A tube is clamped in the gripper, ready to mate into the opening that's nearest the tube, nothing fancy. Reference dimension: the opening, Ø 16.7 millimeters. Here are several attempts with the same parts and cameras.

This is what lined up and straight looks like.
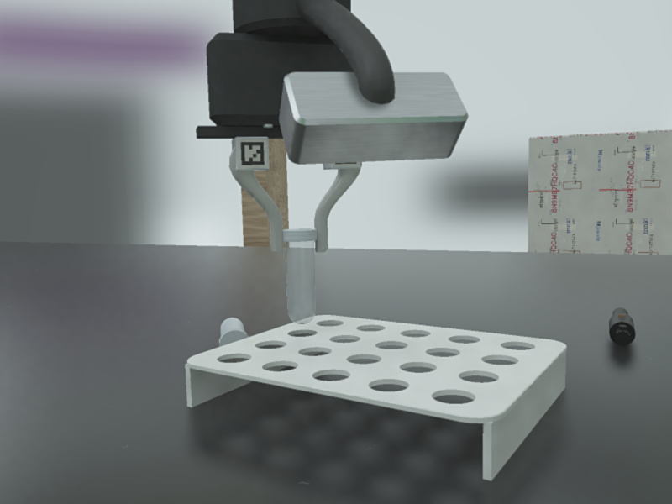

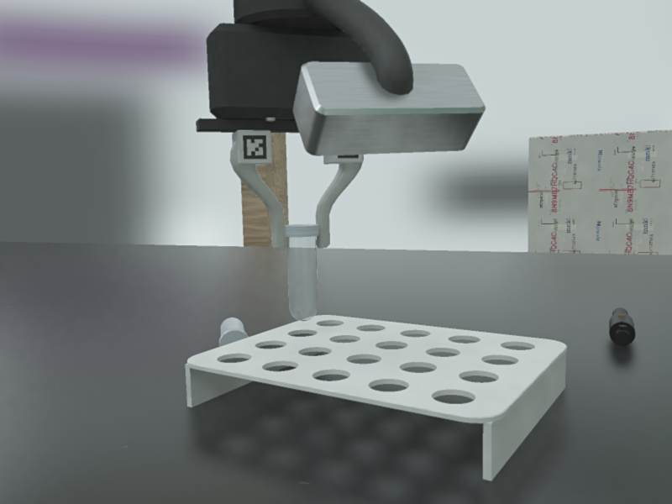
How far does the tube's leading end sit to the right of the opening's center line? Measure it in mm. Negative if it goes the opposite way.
1.0
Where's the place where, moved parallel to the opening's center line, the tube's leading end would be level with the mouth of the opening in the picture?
[304, 335]
